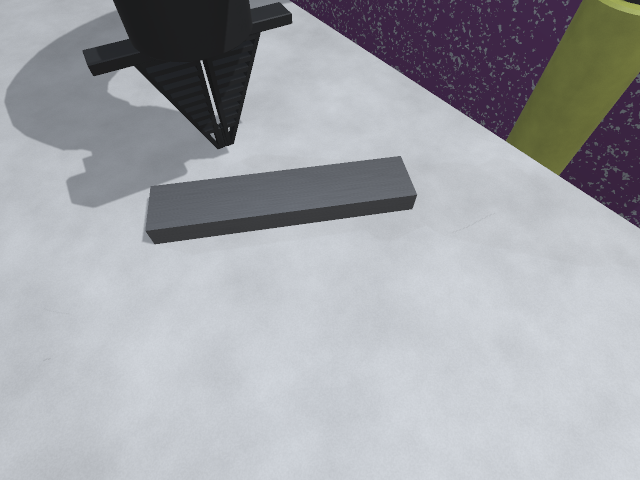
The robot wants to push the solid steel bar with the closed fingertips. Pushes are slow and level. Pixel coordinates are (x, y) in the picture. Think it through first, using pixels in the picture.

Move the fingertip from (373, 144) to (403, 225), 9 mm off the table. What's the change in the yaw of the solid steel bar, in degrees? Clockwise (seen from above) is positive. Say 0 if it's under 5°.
Center of mass: (283, 197)
Looking along the push, its line passes 67 mm left of the center of mass.
Pushing on the left turns it clockwise.
Answer: 31
